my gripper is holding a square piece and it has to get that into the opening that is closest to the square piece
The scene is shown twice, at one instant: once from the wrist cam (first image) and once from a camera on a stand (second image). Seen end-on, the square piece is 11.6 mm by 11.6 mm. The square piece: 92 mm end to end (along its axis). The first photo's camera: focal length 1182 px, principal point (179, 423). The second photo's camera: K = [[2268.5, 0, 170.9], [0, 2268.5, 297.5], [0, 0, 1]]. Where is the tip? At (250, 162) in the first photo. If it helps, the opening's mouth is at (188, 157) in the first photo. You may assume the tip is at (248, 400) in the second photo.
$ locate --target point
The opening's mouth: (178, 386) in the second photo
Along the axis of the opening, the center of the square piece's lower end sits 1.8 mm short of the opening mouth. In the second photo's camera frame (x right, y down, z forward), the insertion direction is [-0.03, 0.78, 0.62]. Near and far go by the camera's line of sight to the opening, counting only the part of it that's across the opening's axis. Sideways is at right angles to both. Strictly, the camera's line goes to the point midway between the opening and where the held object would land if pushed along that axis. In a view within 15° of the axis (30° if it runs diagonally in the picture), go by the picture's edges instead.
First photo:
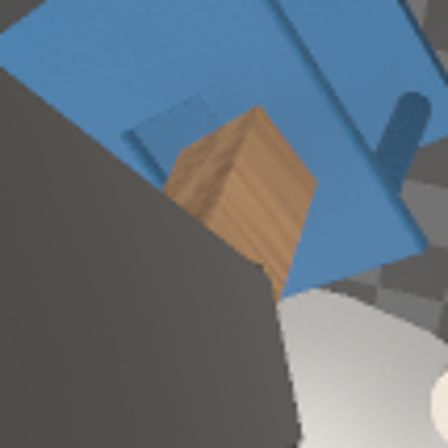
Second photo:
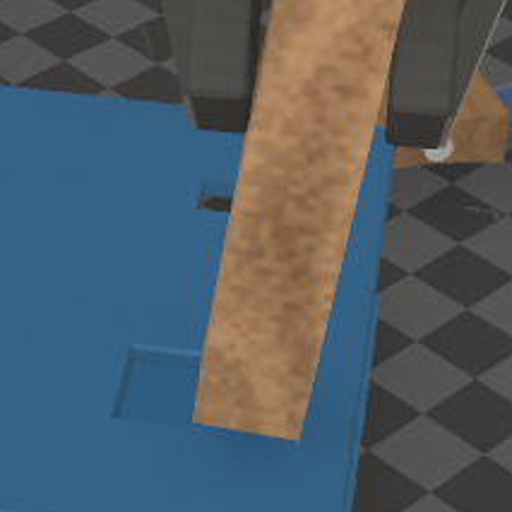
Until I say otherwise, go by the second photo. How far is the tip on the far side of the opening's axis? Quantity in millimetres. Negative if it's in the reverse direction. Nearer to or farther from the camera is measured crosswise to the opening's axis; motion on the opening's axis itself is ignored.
-3.9
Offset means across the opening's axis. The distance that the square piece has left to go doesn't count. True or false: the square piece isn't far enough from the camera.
True
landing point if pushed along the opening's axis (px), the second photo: (248, 413)
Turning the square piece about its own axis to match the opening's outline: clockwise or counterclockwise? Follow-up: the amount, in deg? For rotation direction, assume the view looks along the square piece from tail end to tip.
clockwise, 2.8 degrees
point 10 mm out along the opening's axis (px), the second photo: (181, 316)
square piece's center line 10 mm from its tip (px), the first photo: (231, 210)
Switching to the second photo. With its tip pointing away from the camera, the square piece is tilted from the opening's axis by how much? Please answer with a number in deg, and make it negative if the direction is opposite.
1.2
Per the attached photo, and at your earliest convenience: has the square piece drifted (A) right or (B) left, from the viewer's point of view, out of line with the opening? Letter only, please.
A
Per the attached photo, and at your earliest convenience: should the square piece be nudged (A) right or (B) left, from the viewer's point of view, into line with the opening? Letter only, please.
B
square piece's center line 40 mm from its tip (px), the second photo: (314, 100)
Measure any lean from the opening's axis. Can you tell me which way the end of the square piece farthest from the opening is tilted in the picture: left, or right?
Right
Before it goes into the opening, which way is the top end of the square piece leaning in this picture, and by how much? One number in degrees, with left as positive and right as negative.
-6.5°
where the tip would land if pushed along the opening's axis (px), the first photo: (255, 154)
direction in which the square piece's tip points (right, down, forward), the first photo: [0.25, -0.68, 0.69]
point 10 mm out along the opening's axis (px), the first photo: (159, 206)
